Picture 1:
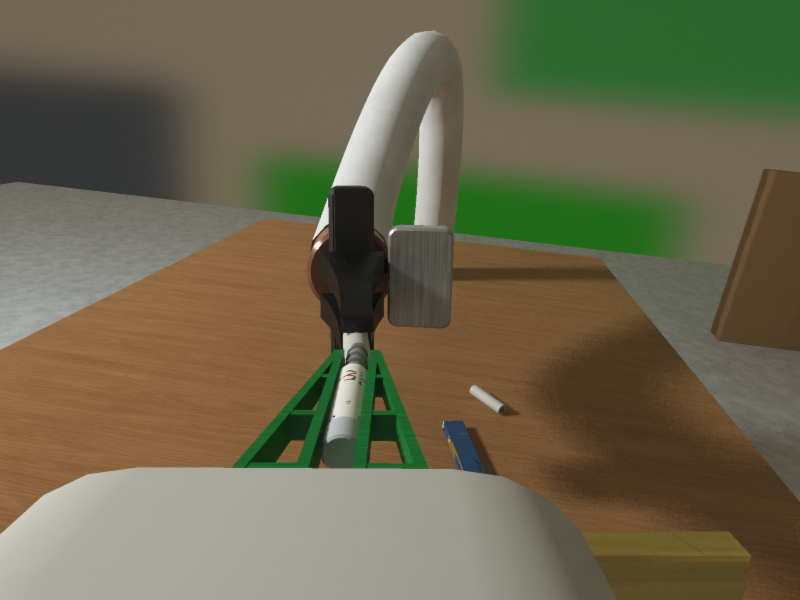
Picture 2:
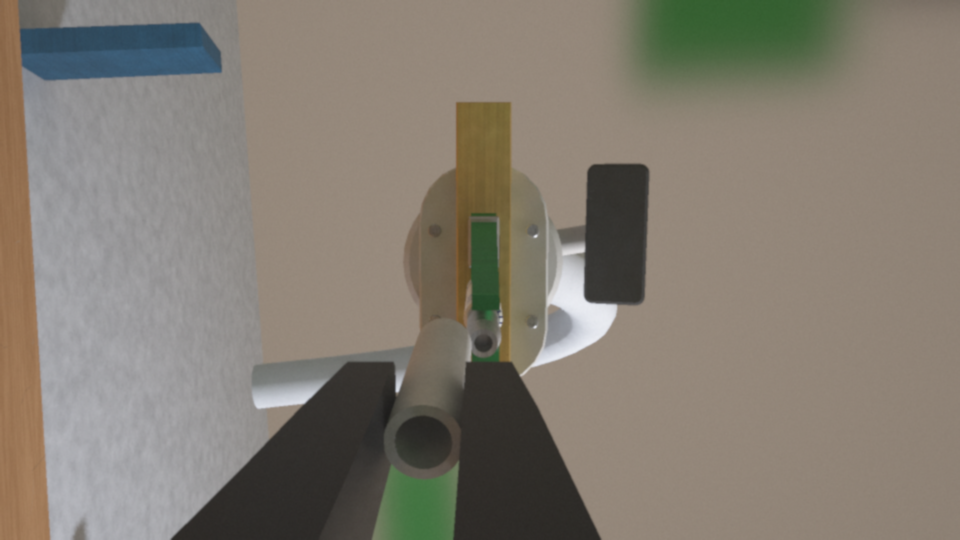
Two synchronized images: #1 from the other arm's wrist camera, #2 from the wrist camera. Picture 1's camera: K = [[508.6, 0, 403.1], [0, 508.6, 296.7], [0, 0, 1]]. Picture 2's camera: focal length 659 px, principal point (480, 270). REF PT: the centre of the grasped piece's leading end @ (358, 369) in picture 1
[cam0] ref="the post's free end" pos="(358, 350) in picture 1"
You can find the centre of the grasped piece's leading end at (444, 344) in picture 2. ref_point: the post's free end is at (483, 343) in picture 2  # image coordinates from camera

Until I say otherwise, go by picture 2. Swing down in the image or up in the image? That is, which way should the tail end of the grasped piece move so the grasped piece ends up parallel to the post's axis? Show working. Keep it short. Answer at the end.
Leading end at (444, 344)
30 mm back along its center line: (431, 405)
If it were straight, that would be at (433, 389)
The difference has a component of 15.7 px down in the image
At about 6.3 px/mm, that's 15.7 / 6.3 = 2.5 mm
Its tail end leans asin(2.5 / 30) = 5° that way, so its leading end points up in the image
Answer: up

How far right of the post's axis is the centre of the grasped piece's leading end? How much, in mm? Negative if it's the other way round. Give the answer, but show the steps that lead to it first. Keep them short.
Leading end at (444, 344), post at (483, 343)
Gap along the axis ≈ 0.5 mm
Pushed straight on, it lands at (444, 343)
Its miss has a component of 39.1 px left
Scale that way ≈ 5.01 px/mm
Offset = 39.1 / 5.01 = 7.8 mm
Answer: -7.8

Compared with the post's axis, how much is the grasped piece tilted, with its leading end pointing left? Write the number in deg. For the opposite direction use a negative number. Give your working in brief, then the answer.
Leading end at (444, 344)
30 mm back along its center line: (431, 405)
If it were straight, that would be at (433, 389)
The difference has a component of 2.3 px left
At about 6.49 px/mm, that's 2.3 / 6.49 = 0.4 mm
Its tail end leans asin(0.4 / 30) = 1° that way, so its leading end points right
Answer: -1
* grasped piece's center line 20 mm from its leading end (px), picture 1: (356, 351)
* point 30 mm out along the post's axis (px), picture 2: (484, 388)
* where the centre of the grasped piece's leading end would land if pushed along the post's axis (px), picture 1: (358, 370)
